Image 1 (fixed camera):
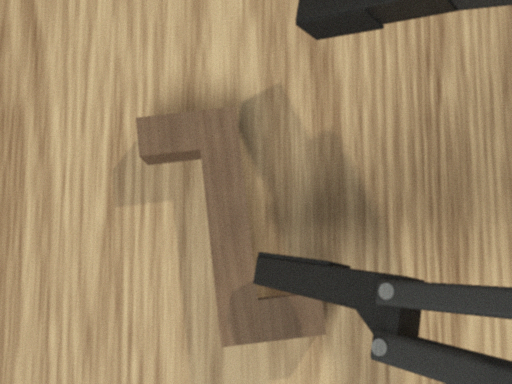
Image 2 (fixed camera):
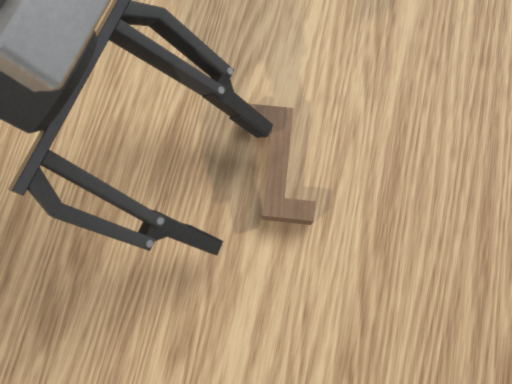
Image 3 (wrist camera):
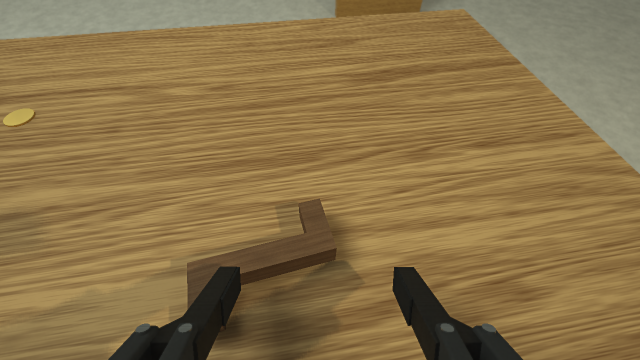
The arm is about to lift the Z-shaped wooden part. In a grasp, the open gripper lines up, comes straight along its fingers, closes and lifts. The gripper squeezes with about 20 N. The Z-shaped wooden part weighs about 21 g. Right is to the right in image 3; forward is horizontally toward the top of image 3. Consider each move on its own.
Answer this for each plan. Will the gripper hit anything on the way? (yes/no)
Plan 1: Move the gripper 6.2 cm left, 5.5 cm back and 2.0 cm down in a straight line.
yes
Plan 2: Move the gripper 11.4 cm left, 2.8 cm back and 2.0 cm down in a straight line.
yes
